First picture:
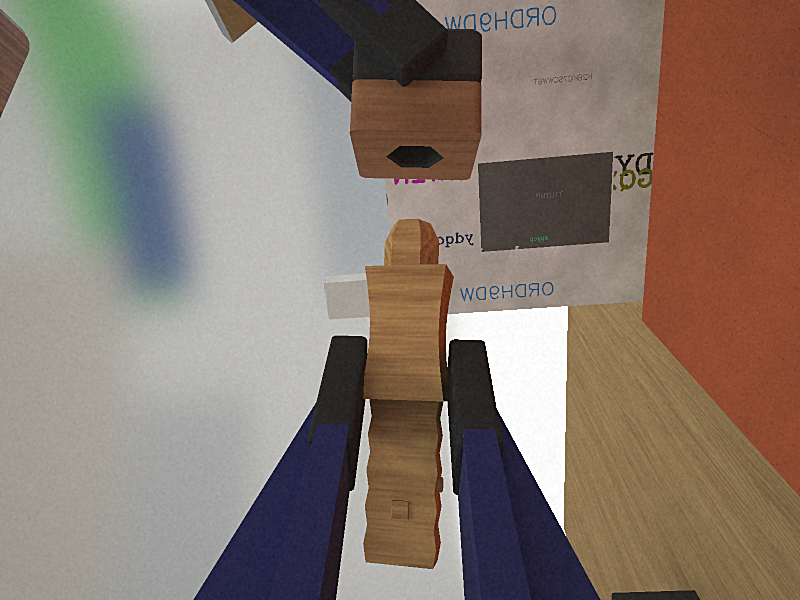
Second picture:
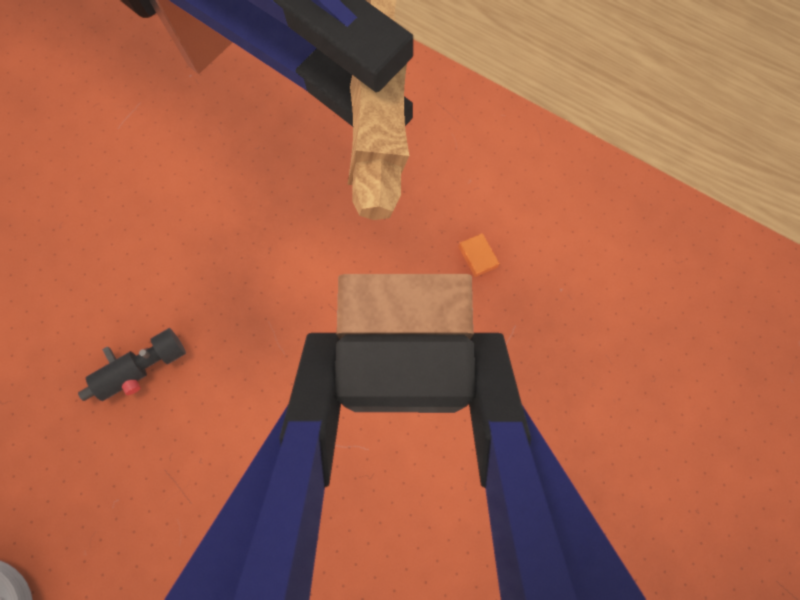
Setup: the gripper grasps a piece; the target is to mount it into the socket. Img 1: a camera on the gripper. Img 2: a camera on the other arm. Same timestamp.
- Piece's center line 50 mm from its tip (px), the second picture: [378, 16]
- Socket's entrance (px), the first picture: [415, 157]
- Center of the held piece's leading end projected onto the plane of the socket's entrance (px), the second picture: [375, 292]
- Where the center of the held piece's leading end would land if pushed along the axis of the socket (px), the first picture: [414, 144]

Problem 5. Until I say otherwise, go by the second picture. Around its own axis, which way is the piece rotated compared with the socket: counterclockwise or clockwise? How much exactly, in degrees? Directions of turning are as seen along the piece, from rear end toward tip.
Counterclockwise, 12°

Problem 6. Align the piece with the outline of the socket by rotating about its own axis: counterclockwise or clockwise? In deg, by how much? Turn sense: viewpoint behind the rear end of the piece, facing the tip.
Clockwise, 12°
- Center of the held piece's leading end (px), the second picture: [376, 213]
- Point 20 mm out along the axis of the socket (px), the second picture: [404, 202]
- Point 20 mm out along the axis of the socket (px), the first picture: [412, 244]
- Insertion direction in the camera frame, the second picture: [0.00, 0.97, -0.24]

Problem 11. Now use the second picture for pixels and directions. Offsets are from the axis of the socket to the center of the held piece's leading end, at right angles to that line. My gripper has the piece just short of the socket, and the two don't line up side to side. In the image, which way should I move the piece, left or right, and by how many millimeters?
Right, 6 mm

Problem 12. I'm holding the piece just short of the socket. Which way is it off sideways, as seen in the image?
Left.
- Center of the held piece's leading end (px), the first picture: [412, 224]
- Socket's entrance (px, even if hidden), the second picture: [404, 292]
